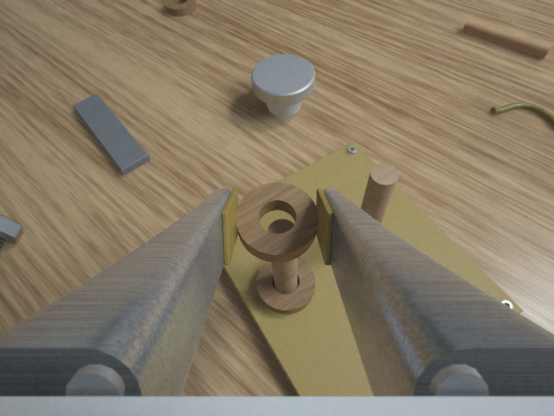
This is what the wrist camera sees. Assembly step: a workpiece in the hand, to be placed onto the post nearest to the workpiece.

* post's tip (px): [282, 232]
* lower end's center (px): [277, 226]
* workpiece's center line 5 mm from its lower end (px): [277, 219]
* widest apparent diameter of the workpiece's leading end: 79 px
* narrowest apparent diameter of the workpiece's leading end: 69 px
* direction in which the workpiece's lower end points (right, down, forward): [0.00, 0.51, 0.86]
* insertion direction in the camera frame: [0.05, 0.54, 0.84]
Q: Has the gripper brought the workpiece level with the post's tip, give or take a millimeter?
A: no
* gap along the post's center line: 4.2 mm
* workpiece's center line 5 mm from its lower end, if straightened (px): [276, 218]
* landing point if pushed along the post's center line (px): [277, 231]
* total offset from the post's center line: 1.5 mm
